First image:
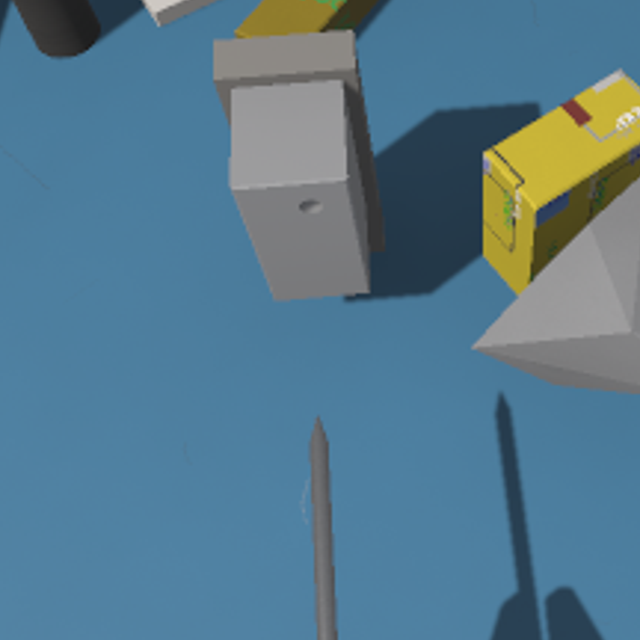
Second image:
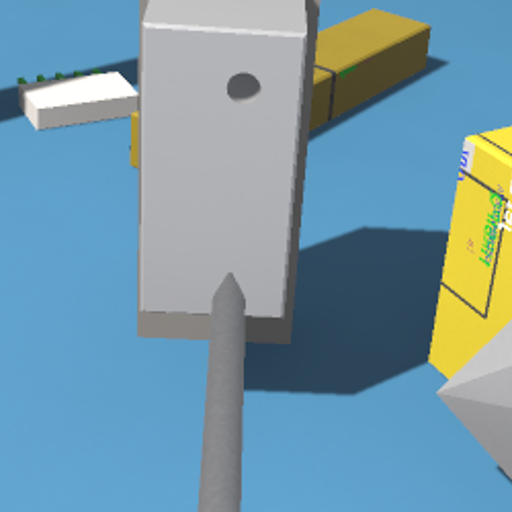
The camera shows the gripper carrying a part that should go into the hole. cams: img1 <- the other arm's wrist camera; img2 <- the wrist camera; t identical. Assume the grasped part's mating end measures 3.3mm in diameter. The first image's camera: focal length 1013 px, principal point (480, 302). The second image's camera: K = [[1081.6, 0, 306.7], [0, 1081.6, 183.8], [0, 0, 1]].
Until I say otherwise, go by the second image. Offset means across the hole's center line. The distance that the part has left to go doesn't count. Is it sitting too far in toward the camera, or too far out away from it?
Too far out away from it
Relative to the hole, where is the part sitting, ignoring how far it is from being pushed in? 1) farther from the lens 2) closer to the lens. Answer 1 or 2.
1
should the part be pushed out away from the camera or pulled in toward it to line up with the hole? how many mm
pulled in toward the camera, 2.3 mm
